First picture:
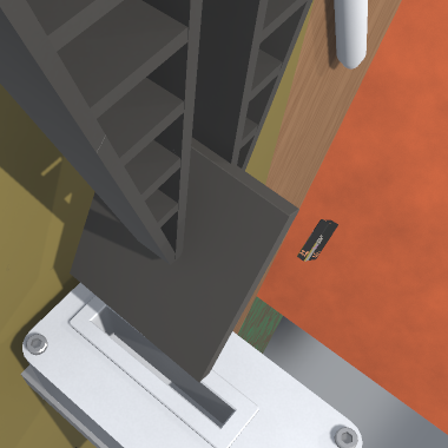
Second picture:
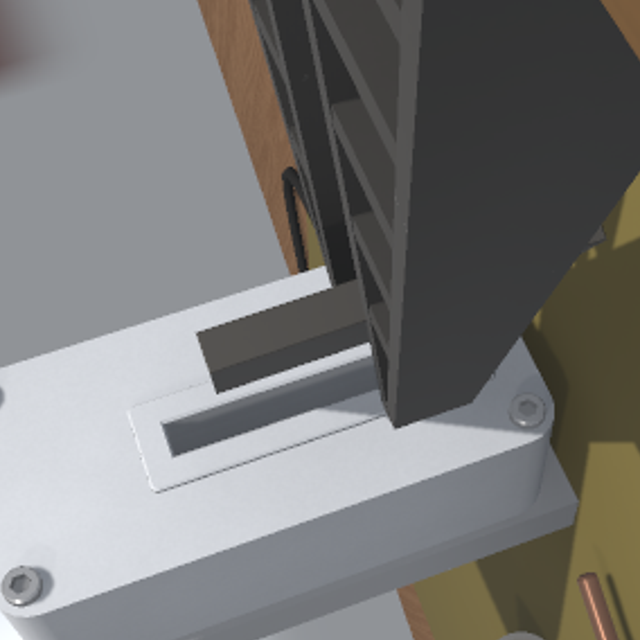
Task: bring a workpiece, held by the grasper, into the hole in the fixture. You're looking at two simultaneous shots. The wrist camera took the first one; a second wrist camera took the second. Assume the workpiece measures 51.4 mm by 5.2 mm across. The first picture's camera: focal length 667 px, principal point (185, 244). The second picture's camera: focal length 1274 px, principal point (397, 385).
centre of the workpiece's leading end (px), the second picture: (357, 329)
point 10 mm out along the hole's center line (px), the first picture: (158, 351)
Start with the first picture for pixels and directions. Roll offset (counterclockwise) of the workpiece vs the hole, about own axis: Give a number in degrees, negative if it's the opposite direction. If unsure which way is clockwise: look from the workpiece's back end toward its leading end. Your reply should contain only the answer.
0
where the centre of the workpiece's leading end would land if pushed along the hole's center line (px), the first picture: (141, 343)
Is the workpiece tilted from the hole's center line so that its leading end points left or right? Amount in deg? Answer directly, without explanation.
left, 24°
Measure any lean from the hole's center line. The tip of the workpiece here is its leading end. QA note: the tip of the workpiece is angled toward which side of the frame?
Left
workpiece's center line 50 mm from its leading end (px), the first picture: (193, 187)
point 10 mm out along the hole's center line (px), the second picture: (308, 361)
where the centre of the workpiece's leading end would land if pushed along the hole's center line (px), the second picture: (361, 379)
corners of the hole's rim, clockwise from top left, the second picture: (163, 422), (443, 330), (457, 360), (174, 455)
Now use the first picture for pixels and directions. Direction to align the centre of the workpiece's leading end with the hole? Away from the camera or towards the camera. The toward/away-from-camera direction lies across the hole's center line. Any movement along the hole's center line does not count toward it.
towards
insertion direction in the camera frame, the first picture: [0.02, 0.51, 0.86]
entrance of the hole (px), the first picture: (160, 363)
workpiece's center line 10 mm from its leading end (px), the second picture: (363, 324)
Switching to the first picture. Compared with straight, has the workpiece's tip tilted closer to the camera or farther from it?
Closer to the camera.
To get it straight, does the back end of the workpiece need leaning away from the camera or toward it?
Toward the camera
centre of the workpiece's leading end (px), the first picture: (137, 322)
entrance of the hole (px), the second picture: (312, 390)
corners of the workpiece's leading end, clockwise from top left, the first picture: (69, 273), (81, 267), (209, 374), (198, 383)
